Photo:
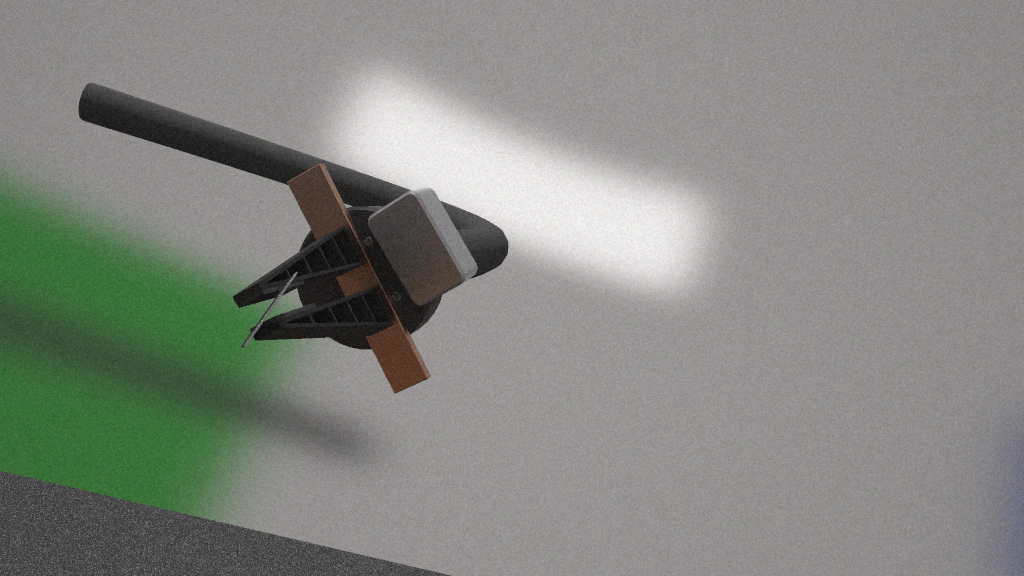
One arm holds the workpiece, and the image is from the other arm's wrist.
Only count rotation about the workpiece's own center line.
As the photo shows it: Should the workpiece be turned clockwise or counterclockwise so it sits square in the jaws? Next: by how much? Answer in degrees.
clockwise, 32°
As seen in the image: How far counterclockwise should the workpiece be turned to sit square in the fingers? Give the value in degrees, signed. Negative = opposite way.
-32
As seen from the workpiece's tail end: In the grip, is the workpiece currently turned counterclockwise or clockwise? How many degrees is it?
clockwise, 32°
